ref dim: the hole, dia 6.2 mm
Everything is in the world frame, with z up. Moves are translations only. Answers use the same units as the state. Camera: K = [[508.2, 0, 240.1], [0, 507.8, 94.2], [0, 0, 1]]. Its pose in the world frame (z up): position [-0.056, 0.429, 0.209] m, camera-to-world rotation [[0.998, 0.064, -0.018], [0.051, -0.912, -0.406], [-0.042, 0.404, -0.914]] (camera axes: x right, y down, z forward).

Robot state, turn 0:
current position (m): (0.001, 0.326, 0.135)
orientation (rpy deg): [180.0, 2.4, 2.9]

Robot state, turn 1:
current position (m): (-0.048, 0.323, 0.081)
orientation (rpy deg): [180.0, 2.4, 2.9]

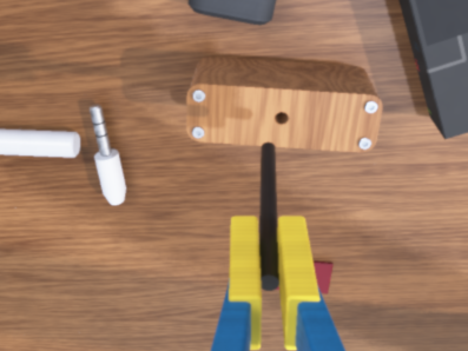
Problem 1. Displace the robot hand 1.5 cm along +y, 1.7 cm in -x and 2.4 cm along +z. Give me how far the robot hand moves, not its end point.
(-0.017, 0.015, 0.024)
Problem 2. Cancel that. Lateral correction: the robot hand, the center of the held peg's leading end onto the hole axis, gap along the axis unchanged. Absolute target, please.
(-0.042, 0.323, 0.081)
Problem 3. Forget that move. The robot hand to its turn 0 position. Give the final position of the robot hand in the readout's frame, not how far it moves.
(0.001, 0.326, 0.135)
